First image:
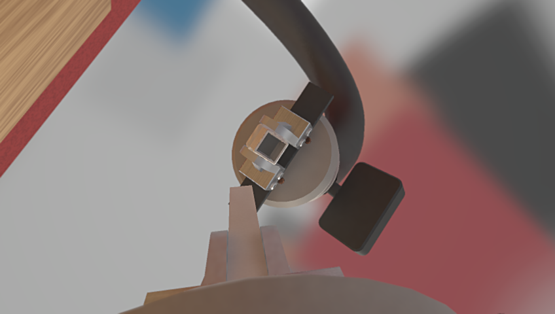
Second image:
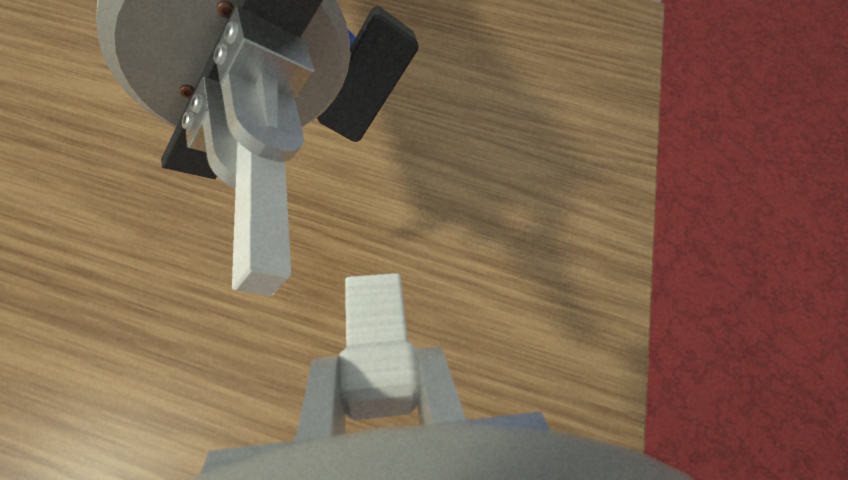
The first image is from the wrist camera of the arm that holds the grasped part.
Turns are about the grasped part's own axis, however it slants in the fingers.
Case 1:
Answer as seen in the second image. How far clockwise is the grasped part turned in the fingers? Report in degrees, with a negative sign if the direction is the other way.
0.0
